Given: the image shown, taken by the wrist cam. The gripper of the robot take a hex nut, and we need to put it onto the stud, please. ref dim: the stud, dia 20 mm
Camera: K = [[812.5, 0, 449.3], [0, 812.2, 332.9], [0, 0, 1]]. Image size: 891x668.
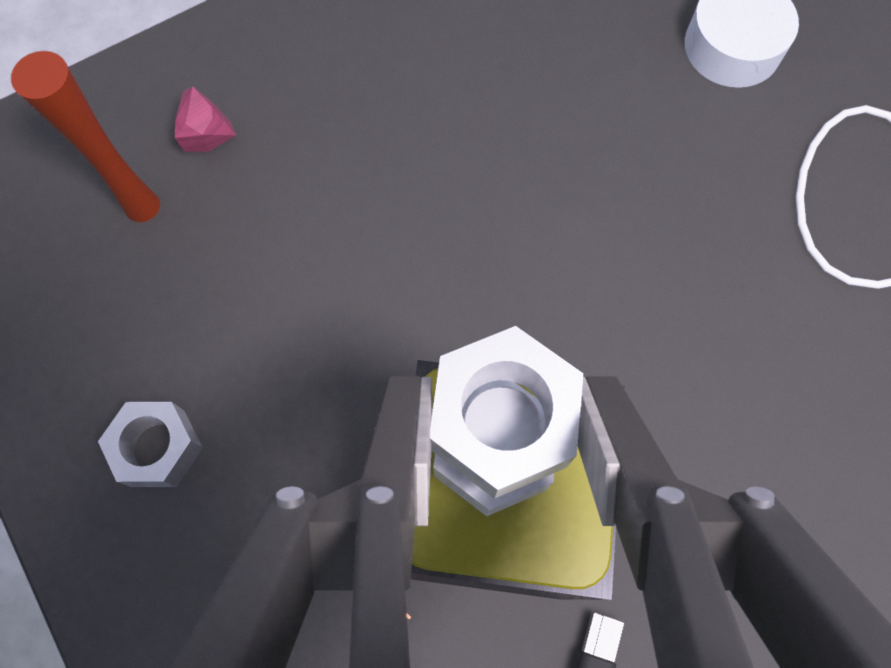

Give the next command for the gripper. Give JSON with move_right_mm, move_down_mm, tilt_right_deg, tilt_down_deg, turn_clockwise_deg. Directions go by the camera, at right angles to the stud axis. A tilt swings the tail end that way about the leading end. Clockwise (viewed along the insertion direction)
{"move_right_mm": 0.0, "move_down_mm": 0.0, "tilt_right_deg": 0, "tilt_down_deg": 0, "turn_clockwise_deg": 0}
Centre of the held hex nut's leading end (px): (502, 421)
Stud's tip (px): (502, 423)
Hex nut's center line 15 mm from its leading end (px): (506, 407)
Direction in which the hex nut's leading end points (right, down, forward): [0.01, 0.31, 0.95]
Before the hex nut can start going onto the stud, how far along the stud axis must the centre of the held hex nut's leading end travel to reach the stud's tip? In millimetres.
Hard to tell from nearly end-on: roughly 0 to 20 mm. A look from the side would settle it.
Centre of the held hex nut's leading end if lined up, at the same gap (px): (502, 421)
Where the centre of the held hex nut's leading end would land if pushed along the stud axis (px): (502, 423)
